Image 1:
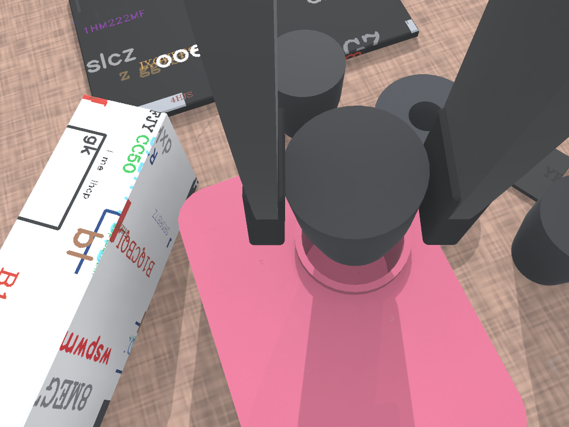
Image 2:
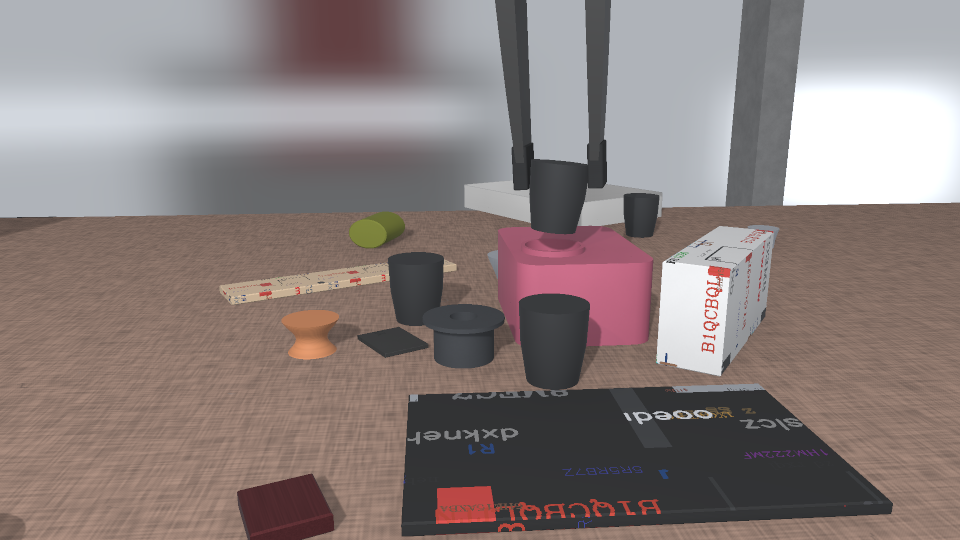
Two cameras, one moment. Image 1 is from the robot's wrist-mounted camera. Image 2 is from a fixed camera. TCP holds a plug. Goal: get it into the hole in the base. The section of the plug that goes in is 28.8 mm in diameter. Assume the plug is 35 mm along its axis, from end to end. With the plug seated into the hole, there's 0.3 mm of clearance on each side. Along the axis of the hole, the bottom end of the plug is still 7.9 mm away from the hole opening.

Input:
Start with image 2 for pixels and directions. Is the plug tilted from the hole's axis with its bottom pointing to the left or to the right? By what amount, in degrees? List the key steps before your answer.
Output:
Bottom at (553, 229)
30 mm back along its center line: (559, 172)
If it were straight, that would be at (554, 172)
The difference has a component of 5.2 px to the right
At about 1.96 px/mm, that's 5.2 / 1.96 = 2.7 mm
Its tail end leans asin(2.7 / 30) = 5° that way, so its bottom points to the left
So: 5° left

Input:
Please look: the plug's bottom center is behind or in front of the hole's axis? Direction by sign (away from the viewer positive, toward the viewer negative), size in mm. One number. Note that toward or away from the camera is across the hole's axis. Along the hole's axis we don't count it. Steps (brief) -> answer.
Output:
Image 2: bottom at (553, 229), hole at (552, 244)
Image 1: bottom at (354, 224), hole at (352, 235)
Let g be the gap along the axis, d the offset away from image 2's camera, and s the offset to the right in image 2
s ≈ 0.1 mm
In image 2 it looks 7.8 mm out along the axis: 0.98 g + 0.21 d = 7.8
In image 1 it looks 2.9 mm out along the axis: 0.36 g - 0.86 d - 0.36 s = 2.9
Solving: g = 8.0 mm, d = -0.1 mm
So: -0.1

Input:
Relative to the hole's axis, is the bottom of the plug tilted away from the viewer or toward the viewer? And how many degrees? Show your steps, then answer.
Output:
If it were straight, the plug would be seen about 79° from end-on
It's seen about 81° from end-on
Its tail end leans 81 - 79 = 2° away from the viewer, so its bottom points toward the viewer
So: 2° toward
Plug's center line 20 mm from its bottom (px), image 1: (354, 196)
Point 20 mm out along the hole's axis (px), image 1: (358, 206)
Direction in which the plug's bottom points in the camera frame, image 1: [0.13, 0.35, 0.93]
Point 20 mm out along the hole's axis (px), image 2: (553, 207)
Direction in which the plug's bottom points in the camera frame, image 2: [-0.09, 0.97, 0.22]
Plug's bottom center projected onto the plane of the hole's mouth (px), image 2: (552, 244)
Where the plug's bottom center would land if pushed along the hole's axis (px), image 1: (352, 235)
